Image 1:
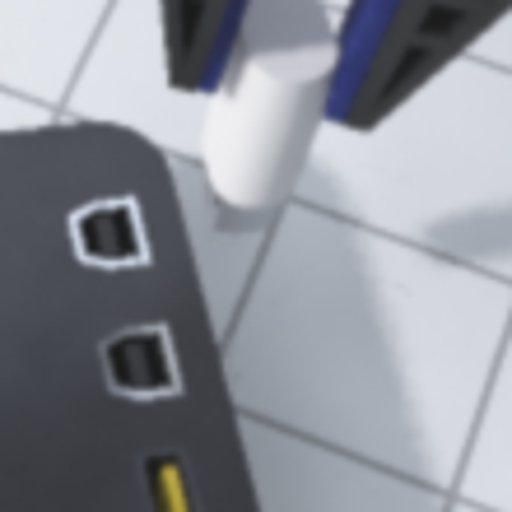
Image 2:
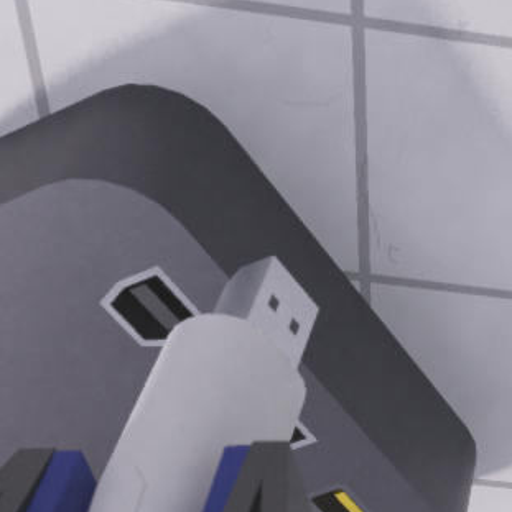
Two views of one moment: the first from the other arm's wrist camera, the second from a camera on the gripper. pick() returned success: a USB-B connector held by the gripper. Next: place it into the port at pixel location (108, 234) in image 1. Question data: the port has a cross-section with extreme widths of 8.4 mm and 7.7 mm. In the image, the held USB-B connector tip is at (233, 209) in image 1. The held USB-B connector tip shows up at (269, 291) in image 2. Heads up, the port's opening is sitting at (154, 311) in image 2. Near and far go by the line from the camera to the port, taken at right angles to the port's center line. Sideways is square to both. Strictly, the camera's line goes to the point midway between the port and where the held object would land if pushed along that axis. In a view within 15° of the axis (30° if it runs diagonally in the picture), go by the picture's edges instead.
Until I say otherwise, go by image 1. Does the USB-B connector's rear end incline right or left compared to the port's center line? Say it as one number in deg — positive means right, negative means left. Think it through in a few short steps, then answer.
Tip at (233, 209)
30 mm back along its center line: (273, 79)
If it were straight, that would be at (282, 78)
The difference has a component of 8.0 px left
At about 8.48 px/mm, that's 8.0 / 8.48 = 0.9 mm
Its rear end leans asin(0.9 / 30) = 2° that way, so its tip points right
Answer: -2

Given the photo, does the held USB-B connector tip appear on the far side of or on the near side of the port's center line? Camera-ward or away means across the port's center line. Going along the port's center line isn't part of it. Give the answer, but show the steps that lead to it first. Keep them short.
Image 1: tip at (233, 209), port at (108, 234)
Image 2: tip at (269, 291), port at (154, 311)
Let g be the gap along the axis, d the offset away from image 1's camera, and s the offset to the right in image 1
s ≈ 15.0 mm
In image 1 it looks 7.2 mm out along the axis: 0.53 g + 0.85 d - 0.05 s = 7.2
In image 2 it looks -6.9 mm out along the axis: 0.7 g - 0.63 d - 0.35 s = -6.9
Solving: g = 3.9 mm, d = 6.9 mm
Answer: Far side

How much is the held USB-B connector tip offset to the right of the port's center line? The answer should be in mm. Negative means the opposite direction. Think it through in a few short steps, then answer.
Tip at (233, 209), port at (108, 234)
Gap along the axis ≈ 3.8 mm
Pushed straight in, it lands at (228, 224)
Its miss has a component of 111.7 px right
Scale that way ≈ 7.46 px/mm
Offset = 111.7 / 7.46 = 15.0 mm
Answer: 15.0

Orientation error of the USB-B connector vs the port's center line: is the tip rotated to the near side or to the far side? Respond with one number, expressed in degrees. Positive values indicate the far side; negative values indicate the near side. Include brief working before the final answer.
Tip at (233, 209)
30 mm back along its center line: (273, 79)
If it were straight, that would be at (282, 78)
The difference has a component of 3.3 px to the near side
At about 6.78 px/mm, that's 3.3 / 6.78 = 0.5 mm
Its rear end leans asin(0.5 / 30) = 1° that way, so its tip points to the far side
Answer: 1
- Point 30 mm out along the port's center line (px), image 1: (141, 106)
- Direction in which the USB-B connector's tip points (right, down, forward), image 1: [0.02, 0.44, 0.90]
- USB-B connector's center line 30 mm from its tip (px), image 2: (186, 494)
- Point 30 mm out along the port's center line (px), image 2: (65, 505)
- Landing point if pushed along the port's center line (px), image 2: (277, 269)

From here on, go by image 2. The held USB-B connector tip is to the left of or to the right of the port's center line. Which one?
Right

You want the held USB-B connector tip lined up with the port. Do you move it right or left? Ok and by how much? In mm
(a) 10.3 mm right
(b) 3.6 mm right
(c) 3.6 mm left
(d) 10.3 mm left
d
